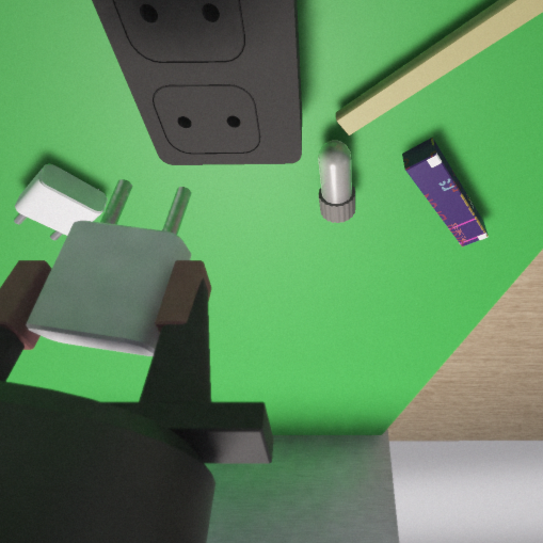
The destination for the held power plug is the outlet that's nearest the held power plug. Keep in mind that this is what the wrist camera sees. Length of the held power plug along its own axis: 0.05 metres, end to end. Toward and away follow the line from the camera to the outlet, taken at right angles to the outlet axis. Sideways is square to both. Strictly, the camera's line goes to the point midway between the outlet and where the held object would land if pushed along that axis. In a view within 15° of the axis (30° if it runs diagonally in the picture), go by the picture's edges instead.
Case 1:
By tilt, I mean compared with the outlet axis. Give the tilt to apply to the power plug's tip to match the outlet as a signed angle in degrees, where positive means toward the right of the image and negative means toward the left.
-5.0°
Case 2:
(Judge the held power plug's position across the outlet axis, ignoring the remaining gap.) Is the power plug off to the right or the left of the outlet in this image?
The left
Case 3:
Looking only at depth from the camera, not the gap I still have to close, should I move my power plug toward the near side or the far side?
Toward the far side.
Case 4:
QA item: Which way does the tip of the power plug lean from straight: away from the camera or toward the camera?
The tip leans 12.1° toward the camera.
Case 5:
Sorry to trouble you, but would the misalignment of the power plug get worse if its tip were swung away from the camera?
No
